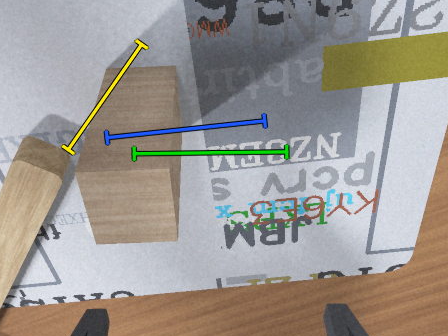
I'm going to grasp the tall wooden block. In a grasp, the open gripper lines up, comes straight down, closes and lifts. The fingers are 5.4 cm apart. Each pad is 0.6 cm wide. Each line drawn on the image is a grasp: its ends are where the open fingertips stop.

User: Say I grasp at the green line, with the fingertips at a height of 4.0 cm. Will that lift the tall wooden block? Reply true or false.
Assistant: false
